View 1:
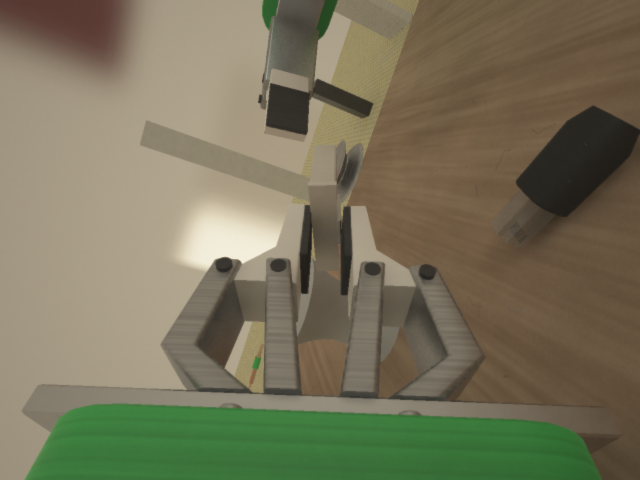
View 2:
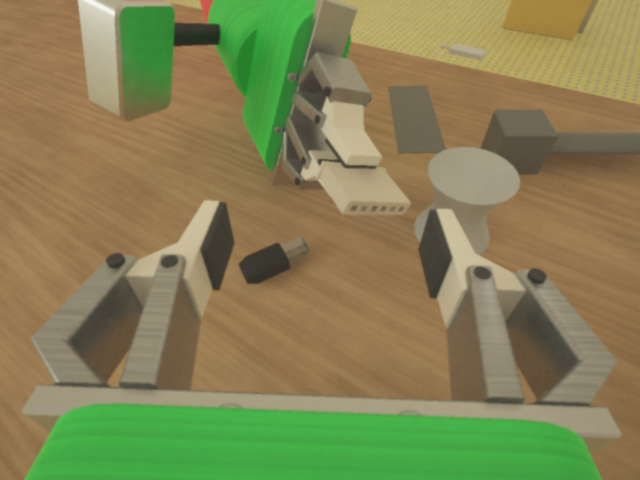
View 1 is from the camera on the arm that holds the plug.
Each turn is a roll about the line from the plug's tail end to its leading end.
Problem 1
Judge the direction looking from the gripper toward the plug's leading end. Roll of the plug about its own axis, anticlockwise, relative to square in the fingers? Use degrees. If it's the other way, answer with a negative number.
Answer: 4
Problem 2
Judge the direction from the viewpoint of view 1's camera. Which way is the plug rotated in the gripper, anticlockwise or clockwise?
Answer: anticlockwise
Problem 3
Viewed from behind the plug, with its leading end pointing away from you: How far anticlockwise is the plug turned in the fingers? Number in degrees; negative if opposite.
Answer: 4
